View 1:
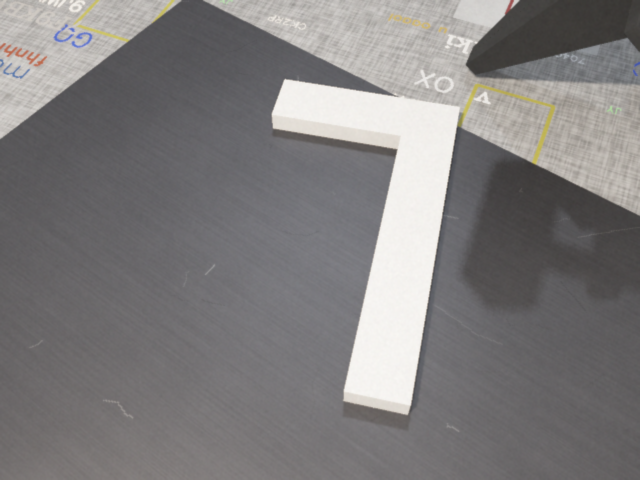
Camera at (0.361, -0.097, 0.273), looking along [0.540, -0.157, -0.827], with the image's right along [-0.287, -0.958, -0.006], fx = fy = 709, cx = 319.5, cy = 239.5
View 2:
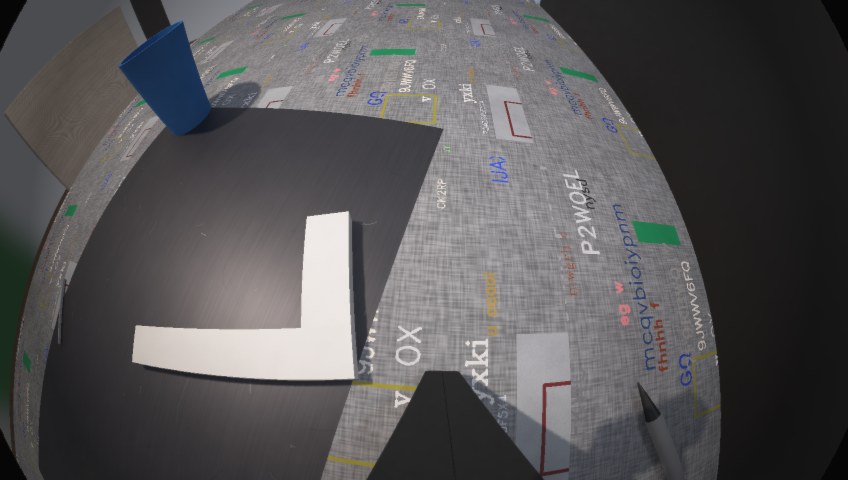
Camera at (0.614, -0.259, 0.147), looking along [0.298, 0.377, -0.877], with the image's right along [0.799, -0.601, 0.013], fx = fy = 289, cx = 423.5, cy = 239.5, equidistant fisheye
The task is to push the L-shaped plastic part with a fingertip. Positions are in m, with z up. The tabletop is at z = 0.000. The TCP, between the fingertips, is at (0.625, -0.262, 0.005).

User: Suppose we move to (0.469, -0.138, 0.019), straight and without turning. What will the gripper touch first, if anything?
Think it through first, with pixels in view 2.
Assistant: Path of the gripper's tip: (441, 376) to (133, 319)
Height above the table: 0.005 m to 0.019 m
After 0.033 m, a finger hits the L-shaped plastic part at (353, 378).
Answer: The L-shaped plastic part

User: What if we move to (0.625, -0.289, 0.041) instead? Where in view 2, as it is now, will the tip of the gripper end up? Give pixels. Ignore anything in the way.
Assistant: (495, 428)
